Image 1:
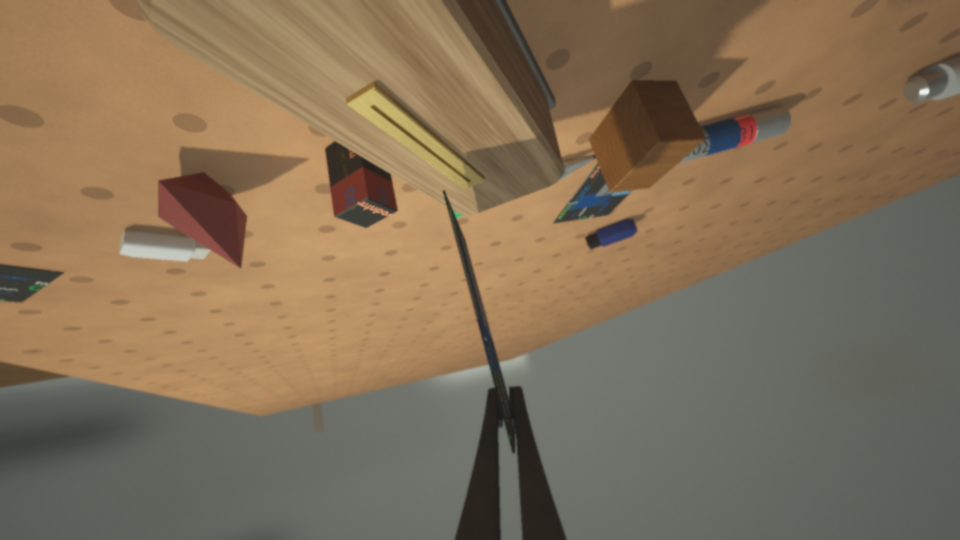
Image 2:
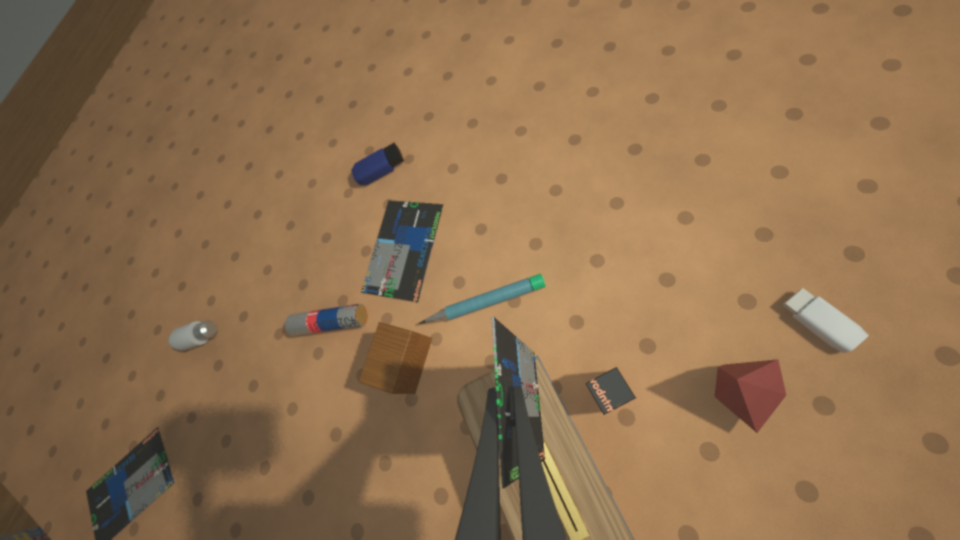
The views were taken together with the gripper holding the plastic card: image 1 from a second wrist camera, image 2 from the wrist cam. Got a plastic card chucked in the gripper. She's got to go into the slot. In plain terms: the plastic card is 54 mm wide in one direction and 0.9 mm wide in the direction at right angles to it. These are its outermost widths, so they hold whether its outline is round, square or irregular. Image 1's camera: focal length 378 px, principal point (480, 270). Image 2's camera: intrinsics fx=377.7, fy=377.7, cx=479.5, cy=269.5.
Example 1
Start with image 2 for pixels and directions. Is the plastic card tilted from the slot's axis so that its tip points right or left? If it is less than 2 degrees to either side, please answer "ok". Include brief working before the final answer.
Tip at (539, 403)
50 mm back along its center line: (519, 399)
If it were straight, that would be at (531, 401)
The difference has a component of 12.1 px left
At about 2.42 px/mm, that's 12.1 / 2.42 = 5.0 mm
Its rear end leans asin(5.0 / 50) = 6° that way, so its tip points right
Answer: right

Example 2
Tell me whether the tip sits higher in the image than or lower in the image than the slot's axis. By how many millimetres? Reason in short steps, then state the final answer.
Tip at (539, 403), slot at (550, 474)
Gap along the axis ≈ 10.0 mm
Pushed straight in, it lands at (540, 403)
Its miss has a component of 70.9 px up in the image
Scale that way ≈ 2.02 px/mm
Offset = 70.9 / 2.02 = 35.1 mm
Answer: higher, 35.1 mm

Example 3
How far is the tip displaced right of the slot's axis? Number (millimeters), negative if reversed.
-3.3

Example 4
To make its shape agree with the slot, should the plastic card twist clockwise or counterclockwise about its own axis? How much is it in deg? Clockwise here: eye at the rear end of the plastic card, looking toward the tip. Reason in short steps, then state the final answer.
Across its tip, its midline runs from (534, 355) to (544, 456)
Matched to the slot, that would run from (517, 360) to (563, 452)
So it's rolled about 22° clockwise
Answer: counterclockwise, 22 degrees

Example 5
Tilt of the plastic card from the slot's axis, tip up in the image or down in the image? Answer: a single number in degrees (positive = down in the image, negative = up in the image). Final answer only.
1
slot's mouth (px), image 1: (430, 151)
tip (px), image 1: (455, 219)
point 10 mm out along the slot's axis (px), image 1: (434, 177)
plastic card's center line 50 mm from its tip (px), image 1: (487, 337)
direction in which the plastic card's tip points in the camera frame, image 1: [-0.26, -0.93, 0.26]
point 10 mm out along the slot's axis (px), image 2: (549, 477)
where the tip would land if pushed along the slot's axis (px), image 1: (452, 197)

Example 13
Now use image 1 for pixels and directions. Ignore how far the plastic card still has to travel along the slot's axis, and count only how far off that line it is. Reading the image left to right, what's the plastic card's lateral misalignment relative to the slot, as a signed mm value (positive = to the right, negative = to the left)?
+5.5 mm

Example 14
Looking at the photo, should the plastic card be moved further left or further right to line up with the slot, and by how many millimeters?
Further left, 5.5 mm
